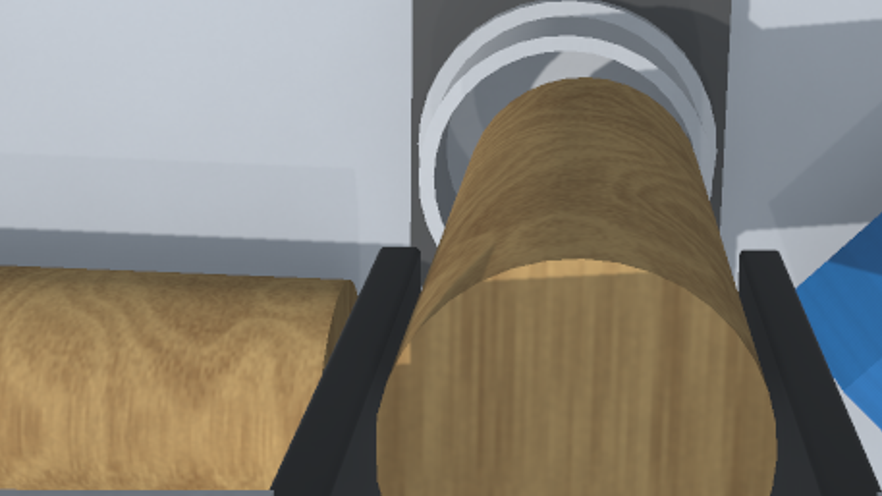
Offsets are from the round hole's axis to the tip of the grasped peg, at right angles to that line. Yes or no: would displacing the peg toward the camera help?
Yes
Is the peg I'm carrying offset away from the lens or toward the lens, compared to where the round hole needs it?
It's offset away from the lens.
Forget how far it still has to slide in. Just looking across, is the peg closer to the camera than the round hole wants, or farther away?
farther away
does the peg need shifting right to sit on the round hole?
no
